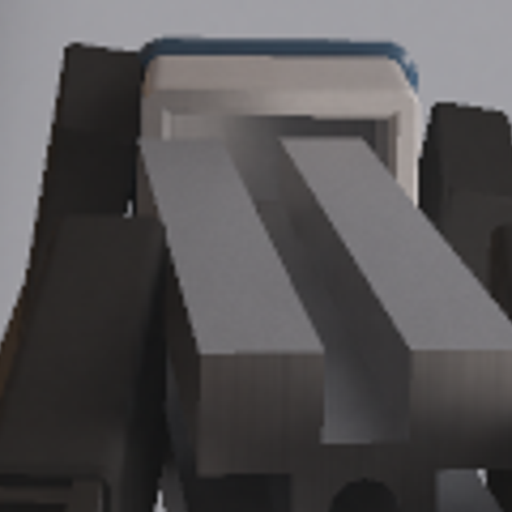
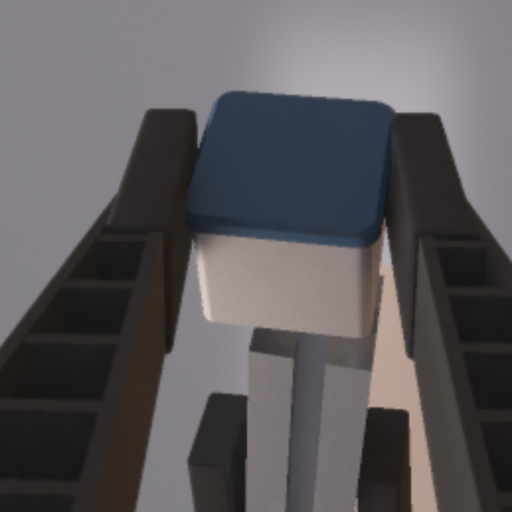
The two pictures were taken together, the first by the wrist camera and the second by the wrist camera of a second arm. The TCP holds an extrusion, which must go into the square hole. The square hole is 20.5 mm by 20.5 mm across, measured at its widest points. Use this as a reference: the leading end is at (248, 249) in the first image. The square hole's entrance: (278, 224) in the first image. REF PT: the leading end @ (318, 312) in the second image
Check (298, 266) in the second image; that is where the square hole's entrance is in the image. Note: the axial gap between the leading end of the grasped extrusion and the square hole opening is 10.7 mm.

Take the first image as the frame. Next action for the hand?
Tilt the extrusion's rear end 5° left, pivoting on its leading end. Move the extrusion 3.0 mm right. Then guide it straight in.

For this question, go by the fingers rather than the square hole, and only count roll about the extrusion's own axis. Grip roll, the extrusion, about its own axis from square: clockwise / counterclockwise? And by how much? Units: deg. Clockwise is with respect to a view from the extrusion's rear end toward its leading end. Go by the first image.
0°
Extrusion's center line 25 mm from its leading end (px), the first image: (278, 316)
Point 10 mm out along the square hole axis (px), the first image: (281, 247)
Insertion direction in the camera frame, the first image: [-0.05, -0.13, 0.99]
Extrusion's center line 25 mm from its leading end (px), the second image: (312, 401)
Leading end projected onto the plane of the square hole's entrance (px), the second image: (316, 268)
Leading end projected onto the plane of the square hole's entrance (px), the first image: (246, 224)

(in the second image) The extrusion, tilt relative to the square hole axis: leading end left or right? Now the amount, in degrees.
4° right

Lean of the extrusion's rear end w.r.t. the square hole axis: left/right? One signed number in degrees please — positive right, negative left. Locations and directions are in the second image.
-4
